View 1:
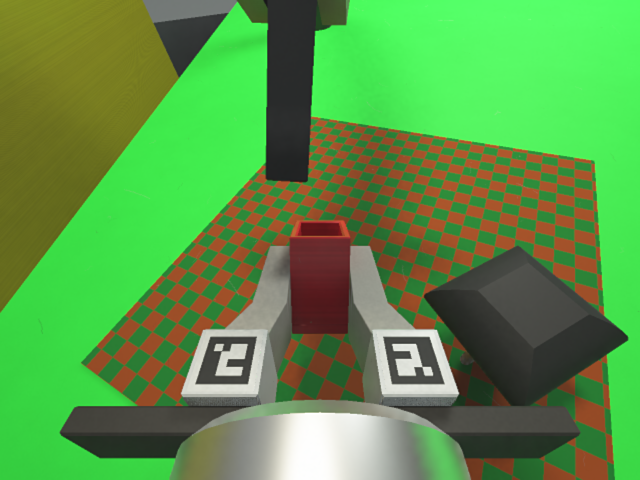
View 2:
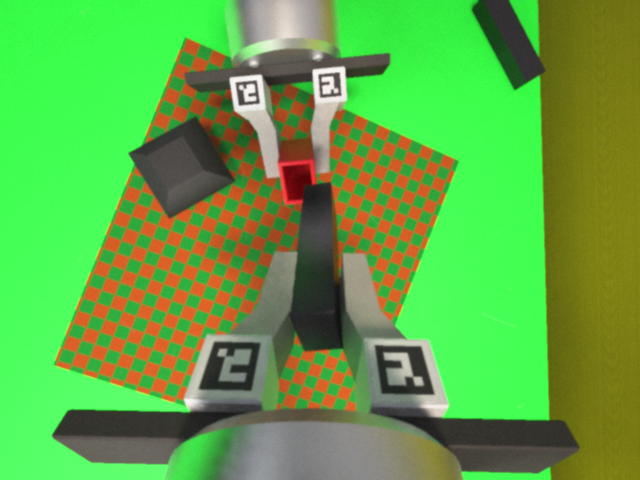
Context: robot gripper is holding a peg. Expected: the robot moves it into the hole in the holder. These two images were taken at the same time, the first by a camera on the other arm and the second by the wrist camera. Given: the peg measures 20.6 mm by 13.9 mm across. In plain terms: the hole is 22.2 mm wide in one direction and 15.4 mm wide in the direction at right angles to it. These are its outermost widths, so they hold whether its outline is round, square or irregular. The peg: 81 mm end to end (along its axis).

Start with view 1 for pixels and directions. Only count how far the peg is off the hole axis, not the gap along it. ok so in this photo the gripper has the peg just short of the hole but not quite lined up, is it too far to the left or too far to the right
too far to the left
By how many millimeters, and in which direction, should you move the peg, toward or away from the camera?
2.9 mm toward the camera
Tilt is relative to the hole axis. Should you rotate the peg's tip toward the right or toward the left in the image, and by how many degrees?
Toward the right, 4°
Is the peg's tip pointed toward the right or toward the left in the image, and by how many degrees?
Toward the left, 4°
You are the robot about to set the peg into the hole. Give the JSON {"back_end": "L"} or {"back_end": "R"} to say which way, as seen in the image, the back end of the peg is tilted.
{"back_end": "R"}
